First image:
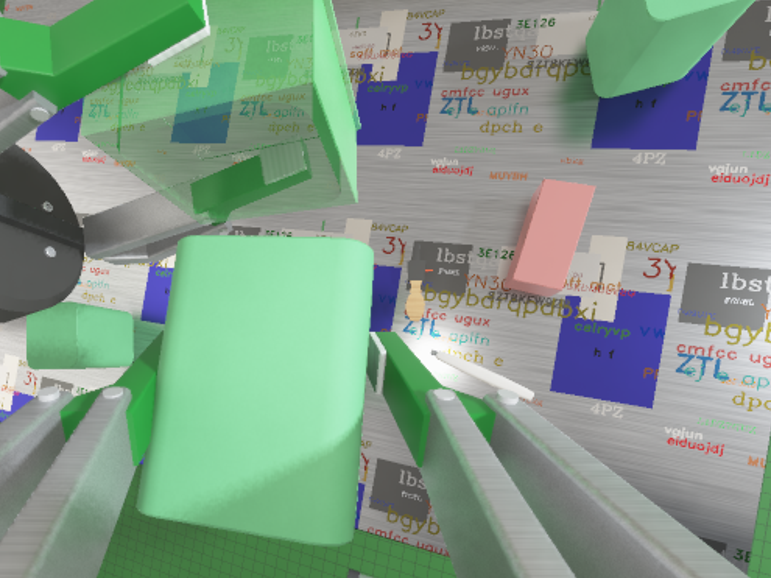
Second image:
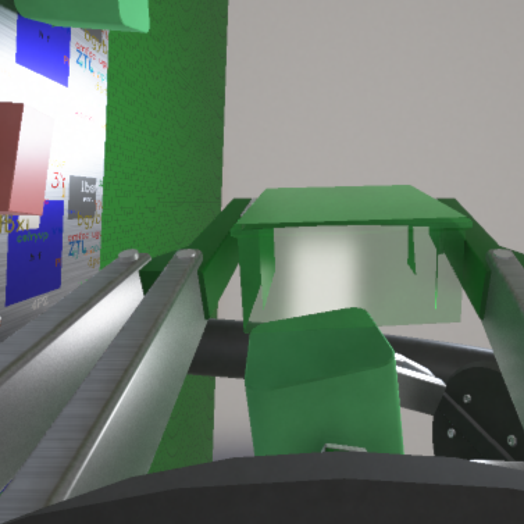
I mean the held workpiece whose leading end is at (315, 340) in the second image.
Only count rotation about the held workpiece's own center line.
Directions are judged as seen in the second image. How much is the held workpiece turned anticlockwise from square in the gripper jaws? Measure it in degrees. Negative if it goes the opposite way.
-12

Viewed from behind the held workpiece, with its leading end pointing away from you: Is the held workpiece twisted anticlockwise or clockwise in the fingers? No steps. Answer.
Anticlockwise

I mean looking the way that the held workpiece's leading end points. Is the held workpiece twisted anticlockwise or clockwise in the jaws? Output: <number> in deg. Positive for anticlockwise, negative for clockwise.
12

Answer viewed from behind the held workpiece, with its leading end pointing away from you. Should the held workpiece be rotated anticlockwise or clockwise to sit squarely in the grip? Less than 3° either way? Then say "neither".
Clockwise
